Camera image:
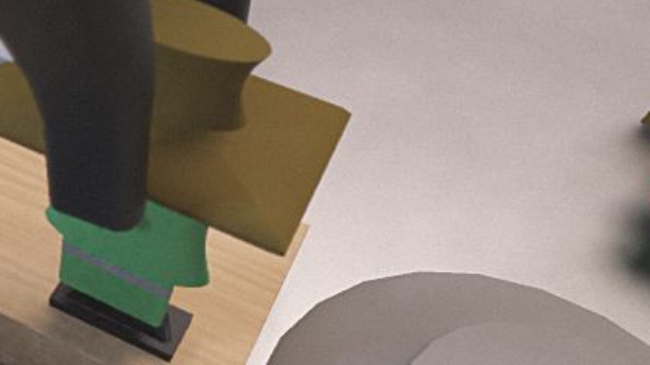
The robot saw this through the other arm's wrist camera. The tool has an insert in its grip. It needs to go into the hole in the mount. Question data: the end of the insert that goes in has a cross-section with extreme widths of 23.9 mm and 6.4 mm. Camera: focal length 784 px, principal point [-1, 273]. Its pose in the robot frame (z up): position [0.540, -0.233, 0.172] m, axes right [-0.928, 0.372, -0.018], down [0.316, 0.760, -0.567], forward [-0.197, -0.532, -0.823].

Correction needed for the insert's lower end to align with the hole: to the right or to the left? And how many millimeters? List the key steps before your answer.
Leading end at [113, 293], hole at [120, 305]
Gap along the axis ≈ 5.7 mm
Pushed straight in, it lands at [111, 307]
Its miss has a component of 8.9 px to the left
Scale that way ≈ 4.63 px/mm
Offset = 8.9 / 4.63 = 1.9 mm
=> 1.9 mm right
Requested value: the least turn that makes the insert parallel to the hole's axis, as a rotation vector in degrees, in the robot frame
[0, 1, 0]
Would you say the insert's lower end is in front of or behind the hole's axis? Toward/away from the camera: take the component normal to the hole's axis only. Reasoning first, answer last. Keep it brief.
Leading end at [113, 293], hole at [120, 305]
Gap along the axis ≈ 5.7 mm
Pushed straight in, it lands at [111, 307]
Its miss has a component of 3.8 px toward the viewer
Scale that way ≈ 3.84 px/mm
Offset = 3.8 / 3.84 = 1.0 mm
=> in front
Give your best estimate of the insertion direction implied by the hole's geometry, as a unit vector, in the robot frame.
[0.00, 0.00, -1.00]
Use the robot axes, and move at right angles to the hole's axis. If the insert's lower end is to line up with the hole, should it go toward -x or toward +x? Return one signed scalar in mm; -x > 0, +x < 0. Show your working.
Move to the right ≈ 1.9 mm, along [-0.81, 0.59, 0.00]
Move away from the viewer ≈ 1.0 mm, along [-0.59, -0.81, 0.00]
x: 1.9 × -0.81 + 1.0 × -0.59 = -2.1 mm
=> 2.1
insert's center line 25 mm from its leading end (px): [130, 220]
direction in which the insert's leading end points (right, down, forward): [0.00, 0.57, 0.82]
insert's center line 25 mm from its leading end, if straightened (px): [127, 220]
